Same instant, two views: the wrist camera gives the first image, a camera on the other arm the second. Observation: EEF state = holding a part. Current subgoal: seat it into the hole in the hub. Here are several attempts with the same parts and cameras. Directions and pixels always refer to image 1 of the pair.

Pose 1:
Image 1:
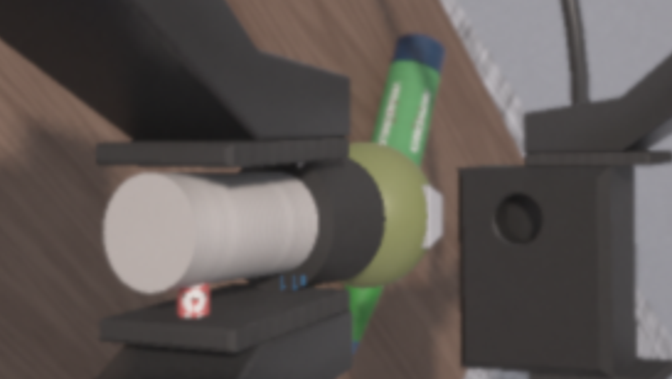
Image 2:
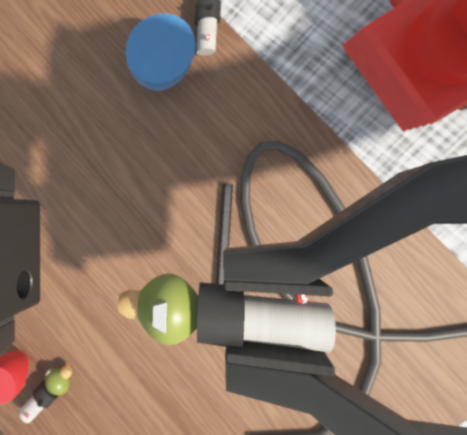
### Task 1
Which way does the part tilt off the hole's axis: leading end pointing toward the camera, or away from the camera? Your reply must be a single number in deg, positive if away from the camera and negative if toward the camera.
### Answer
-2

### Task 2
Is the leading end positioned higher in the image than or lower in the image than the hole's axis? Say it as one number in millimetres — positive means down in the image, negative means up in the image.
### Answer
-3.9

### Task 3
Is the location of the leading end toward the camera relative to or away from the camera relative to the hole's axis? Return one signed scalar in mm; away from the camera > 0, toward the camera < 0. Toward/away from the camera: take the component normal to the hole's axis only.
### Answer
+2.6
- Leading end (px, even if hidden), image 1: (417, 210)
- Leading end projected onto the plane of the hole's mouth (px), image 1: (496, 197)
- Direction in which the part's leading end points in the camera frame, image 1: [0.38, 0.02, 0.92]

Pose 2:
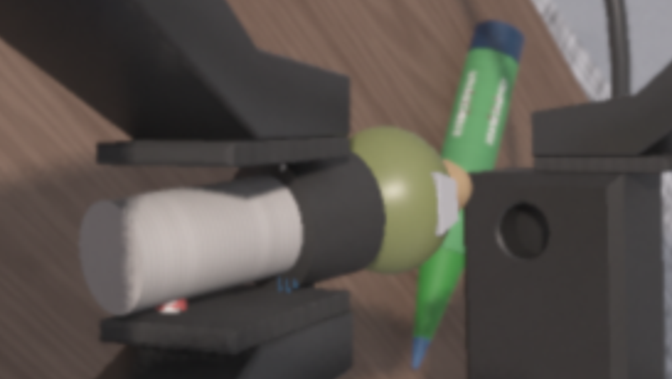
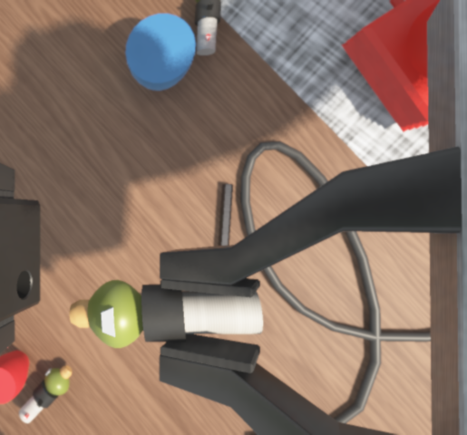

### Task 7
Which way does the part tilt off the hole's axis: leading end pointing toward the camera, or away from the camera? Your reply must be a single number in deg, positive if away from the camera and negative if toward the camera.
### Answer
-10

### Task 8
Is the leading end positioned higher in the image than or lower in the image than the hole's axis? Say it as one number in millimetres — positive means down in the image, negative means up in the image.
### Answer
-7.4

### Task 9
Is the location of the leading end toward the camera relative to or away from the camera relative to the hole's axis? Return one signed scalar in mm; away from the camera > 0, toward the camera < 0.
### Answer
+0.7
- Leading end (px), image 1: (456, 185)
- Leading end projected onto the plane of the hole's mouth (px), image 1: (509, 179)
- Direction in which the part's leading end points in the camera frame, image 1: [0.59, -0.10, 0.80]

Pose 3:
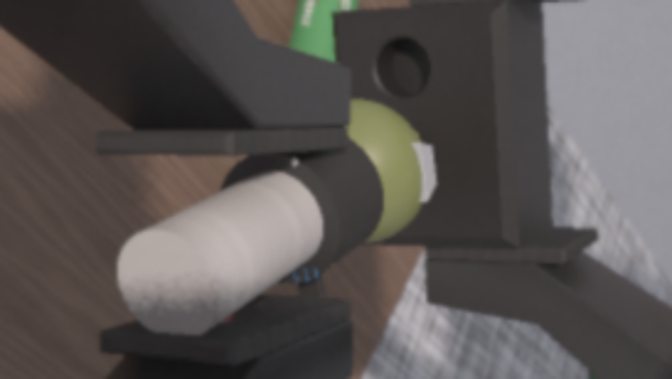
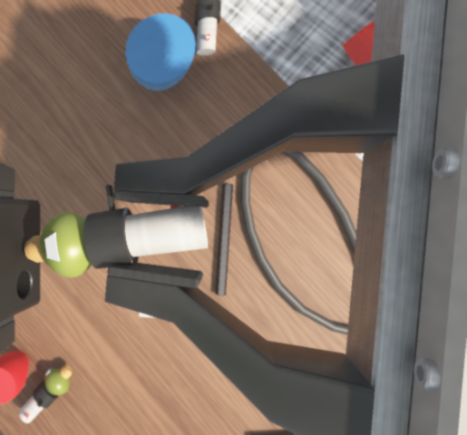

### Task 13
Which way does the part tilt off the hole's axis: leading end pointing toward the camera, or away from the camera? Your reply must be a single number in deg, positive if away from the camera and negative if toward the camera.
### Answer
-2

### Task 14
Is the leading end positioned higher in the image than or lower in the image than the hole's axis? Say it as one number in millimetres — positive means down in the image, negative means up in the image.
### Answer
+9.8
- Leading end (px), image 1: (403, 143)
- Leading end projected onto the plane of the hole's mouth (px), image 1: (409, 142)
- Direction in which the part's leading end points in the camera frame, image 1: [0.31, -0.26, 0.91]

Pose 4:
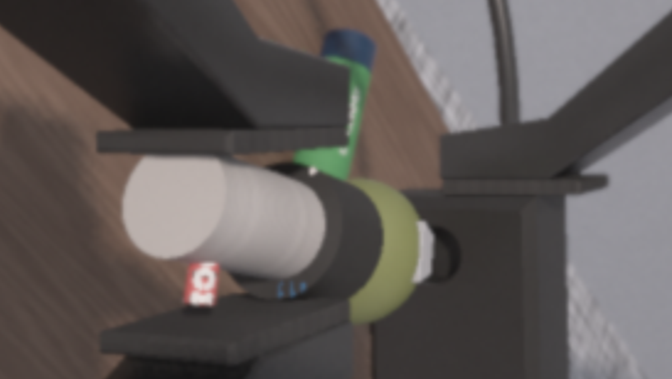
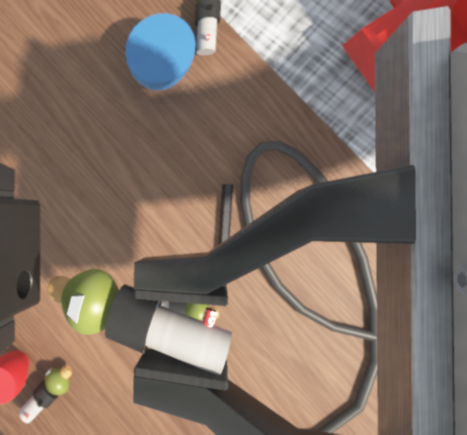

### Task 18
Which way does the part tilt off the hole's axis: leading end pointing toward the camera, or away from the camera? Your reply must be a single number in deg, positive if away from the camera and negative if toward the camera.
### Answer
+5

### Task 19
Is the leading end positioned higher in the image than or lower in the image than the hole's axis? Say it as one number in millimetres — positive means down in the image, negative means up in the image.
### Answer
-0.5

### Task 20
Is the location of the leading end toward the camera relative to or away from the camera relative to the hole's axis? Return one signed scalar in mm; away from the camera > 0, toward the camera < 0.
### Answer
+1.6
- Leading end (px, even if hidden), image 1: (397, 263)
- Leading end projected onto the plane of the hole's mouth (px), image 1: (421, 255)
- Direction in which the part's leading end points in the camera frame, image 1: [0.28, 0.23, 0.93]

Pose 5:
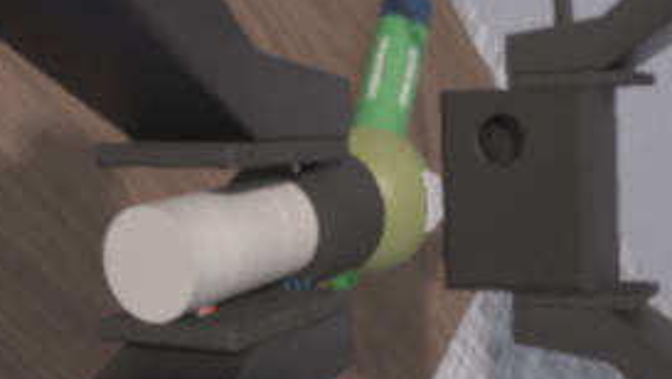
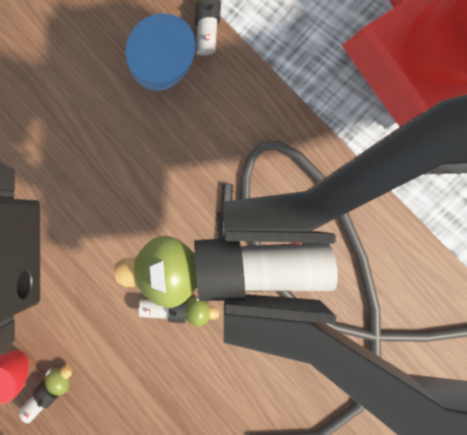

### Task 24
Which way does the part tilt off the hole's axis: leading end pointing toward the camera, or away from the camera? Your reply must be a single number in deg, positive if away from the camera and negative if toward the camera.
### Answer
-4

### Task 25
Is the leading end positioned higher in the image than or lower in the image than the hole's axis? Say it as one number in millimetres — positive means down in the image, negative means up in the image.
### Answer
+4.8

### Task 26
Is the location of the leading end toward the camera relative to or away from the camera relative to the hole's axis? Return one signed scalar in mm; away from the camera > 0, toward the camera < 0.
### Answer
+1.1
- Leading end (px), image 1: (418, 183)
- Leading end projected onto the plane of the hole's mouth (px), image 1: (496, 171)
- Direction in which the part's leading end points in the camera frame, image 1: [0.38, -0.11, 0.92]
